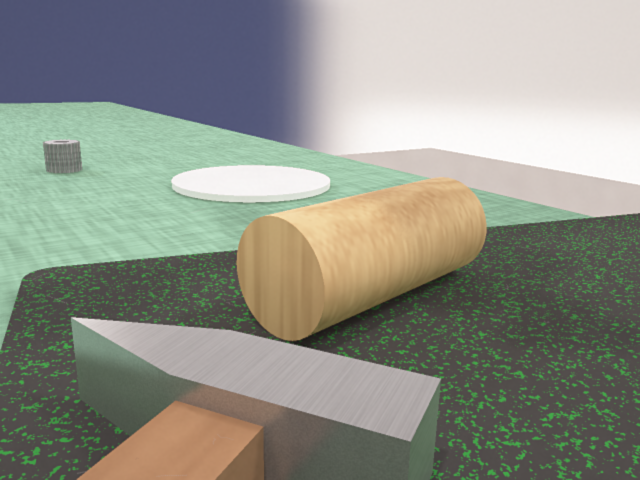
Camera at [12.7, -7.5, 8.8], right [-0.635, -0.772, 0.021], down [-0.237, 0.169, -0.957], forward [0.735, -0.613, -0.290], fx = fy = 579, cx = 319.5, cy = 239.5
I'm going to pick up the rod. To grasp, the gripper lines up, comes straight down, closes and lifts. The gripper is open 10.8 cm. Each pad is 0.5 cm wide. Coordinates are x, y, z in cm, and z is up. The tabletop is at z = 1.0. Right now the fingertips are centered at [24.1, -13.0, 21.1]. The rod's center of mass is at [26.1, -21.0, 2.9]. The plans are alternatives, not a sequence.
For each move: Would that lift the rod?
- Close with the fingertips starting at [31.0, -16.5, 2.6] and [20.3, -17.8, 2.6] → Yes
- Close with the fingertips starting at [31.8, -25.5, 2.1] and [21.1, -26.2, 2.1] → No
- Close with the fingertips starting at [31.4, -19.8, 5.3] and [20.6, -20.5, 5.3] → No
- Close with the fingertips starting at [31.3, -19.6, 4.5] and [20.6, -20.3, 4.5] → No
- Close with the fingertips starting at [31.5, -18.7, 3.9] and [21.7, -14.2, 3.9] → No
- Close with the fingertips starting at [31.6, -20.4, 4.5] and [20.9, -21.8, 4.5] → No
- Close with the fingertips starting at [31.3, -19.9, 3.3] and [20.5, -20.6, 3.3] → Yes
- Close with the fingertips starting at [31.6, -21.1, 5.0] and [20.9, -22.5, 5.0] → No
